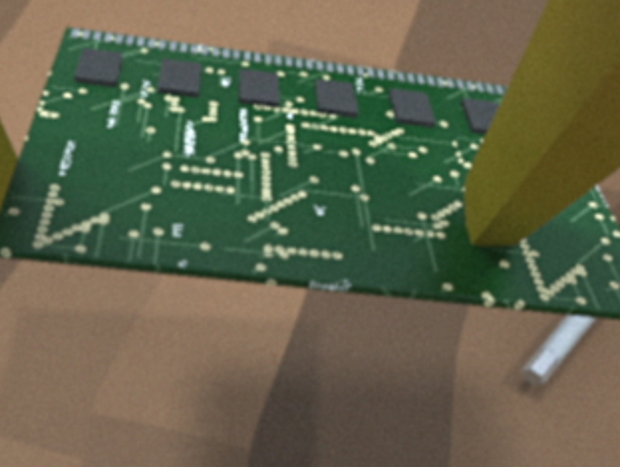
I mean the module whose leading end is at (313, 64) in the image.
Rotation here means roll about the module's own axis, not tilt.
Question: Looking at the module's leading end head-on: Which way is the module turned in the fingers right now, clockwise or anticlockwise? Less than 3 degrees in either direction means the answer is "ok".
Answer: Anticlockwise
